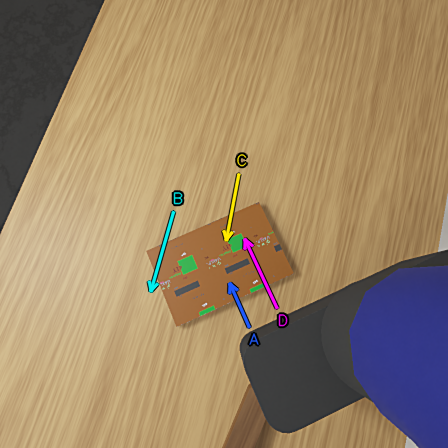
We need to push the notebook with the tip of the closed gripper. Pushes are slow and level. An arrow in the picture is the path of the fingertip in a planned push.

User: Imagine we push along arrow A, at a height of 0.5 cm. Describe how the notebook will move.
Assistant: It slides along with almost no turn.
